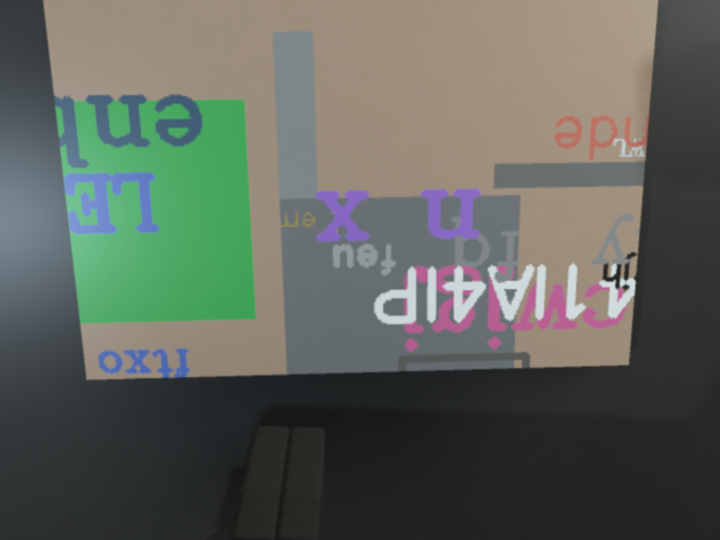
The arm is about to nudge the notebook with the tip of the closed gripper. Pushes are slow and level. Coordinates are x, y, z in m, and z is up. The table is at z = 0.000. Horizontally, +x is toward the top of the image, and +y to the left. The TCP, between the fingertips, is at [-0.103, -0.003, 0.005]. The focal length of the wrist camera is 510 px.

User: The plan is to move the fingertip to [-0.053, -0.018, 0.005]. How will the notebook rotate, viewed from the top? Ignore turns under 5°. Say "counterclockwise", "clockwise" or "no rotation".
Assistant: no rotation
